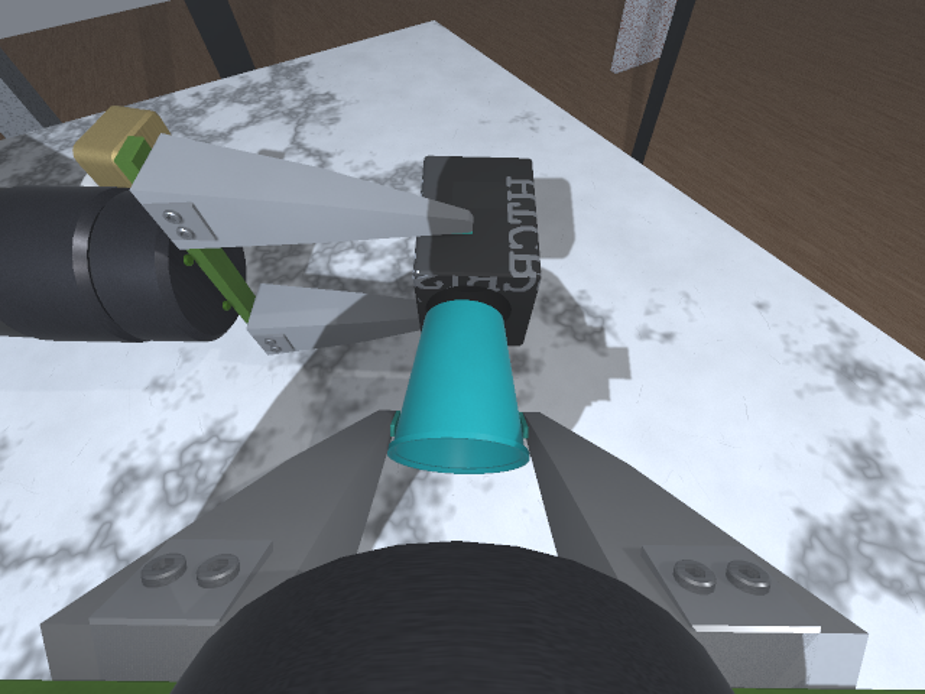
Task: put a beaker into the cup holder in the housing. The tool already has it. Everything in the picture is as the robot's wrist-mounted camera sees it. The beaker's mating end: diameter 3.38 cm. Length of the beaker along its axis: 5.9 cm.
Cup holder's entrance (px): (468, 311)
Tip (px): (464, 322)
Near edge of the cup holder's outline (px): (469, 285)
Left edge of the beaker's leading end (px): (425, 321)
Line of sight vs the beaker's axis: 58 degrees
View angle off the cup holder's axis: 57 degrees
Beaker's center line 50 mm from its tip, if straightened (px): (461, 435)
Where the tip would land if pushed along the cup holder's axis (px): (464, 312)
